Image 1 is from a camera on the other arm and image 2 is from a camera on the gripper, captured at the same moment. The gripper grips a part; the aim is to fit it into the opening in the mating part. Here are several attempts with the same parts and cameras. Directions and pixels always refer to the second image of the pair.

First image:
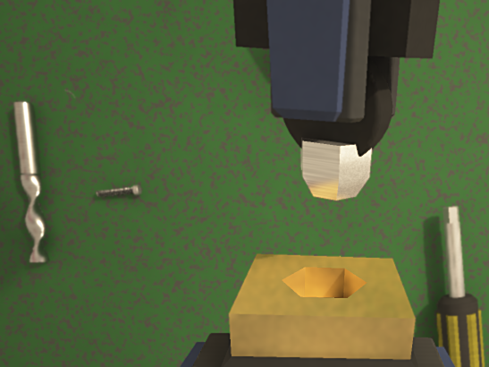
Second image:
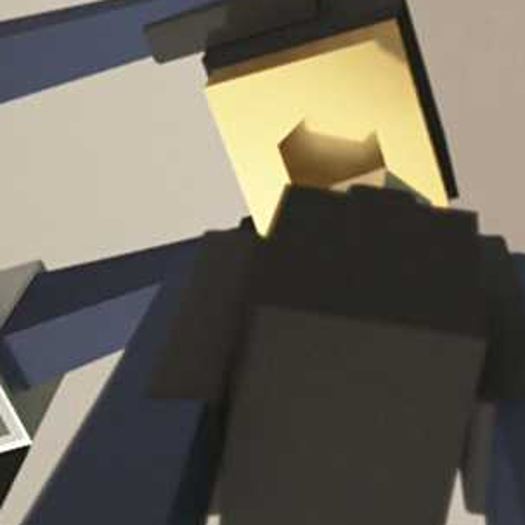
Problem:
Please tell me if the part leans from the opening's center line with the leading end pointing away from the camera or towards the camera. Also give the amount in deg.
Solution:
Towards, 2°
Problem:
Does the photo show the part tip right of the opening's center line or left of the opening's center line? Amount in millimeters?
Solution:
Right, 5.8 mm
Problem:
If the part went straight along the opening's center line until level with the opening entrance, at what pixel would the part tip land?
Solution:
[378, 151]

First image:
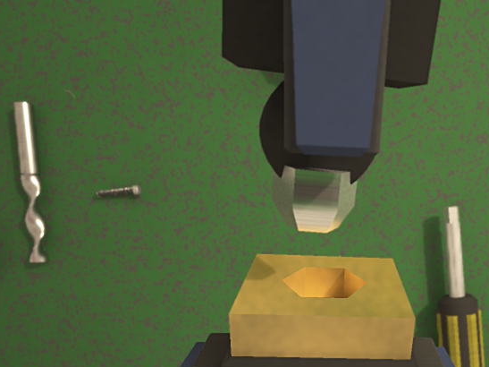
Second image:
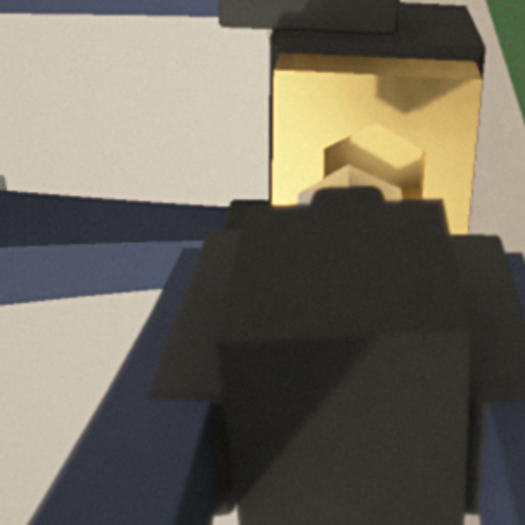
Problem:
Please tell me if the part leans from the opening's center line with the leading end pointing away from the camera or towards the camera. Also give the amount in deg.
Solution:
Towards, 4°
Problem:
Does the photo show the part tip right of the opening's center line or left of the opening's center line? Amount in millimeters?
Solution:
Left, 2.6 mm
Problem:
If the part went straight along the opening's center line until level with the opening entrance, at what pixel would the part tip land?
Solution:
[351, 159]

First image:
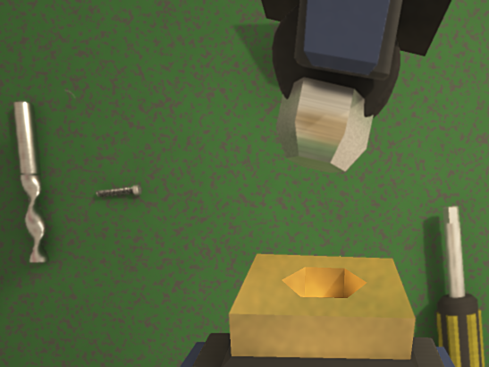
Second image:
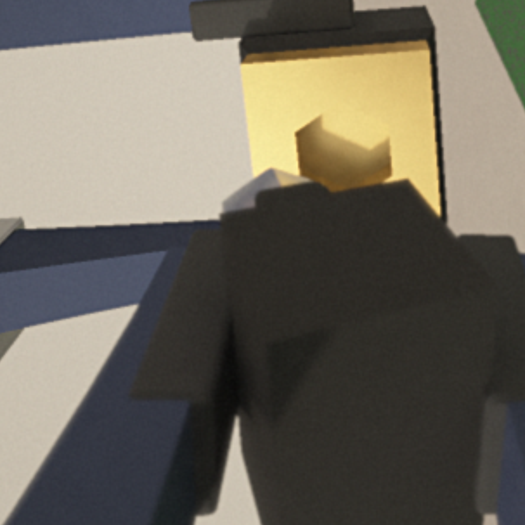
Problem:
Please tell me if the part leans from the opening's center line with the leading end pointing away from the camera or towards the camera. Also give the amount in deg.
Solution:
Towards, 4°
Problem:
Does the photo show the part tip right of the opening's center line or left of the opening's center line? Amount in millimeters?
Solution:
Left, 7.6 mm
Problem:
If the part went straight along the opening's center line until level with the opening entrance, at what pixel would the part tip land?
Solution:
[286, 146]
